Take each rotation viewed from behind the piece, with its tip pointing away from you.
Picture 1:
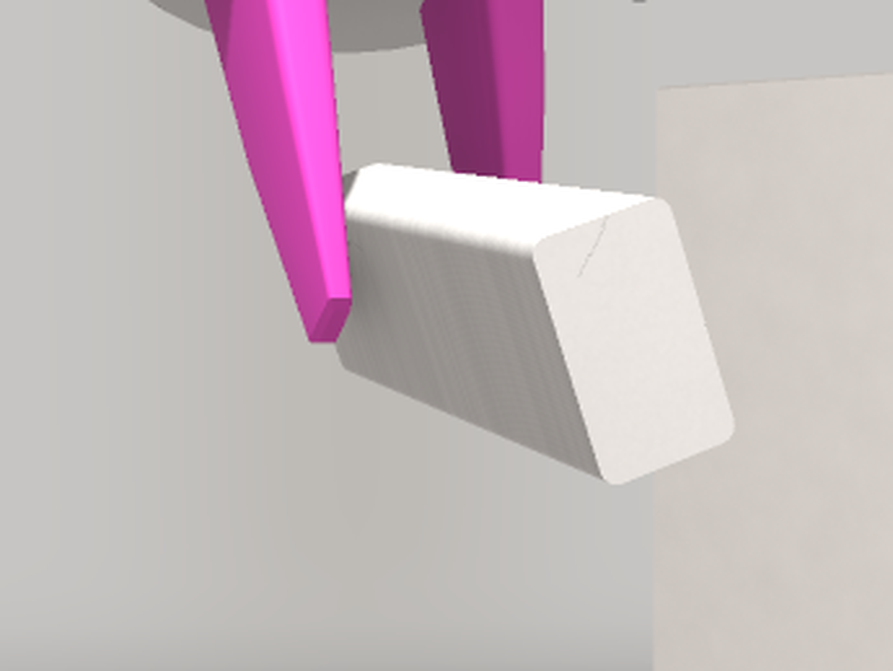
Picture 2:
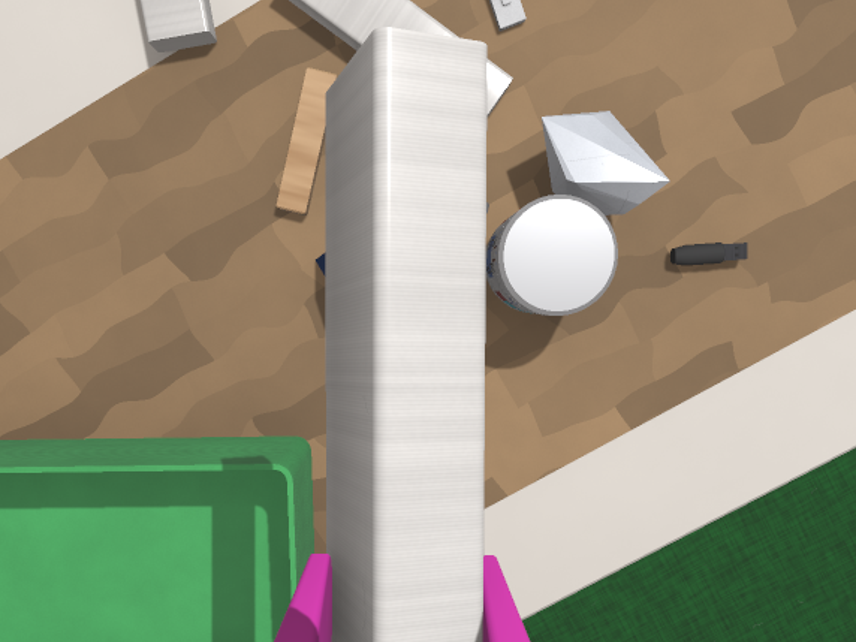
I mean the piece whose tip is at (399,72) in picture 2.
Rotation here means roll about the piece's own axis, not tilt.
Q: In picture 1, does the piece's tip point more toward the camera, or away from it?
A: toward
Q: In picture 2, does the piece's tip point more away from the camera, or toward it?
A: away
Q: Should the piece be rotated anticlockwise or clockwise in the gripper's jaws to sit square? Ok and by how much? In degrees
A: anticlockwise, 20°
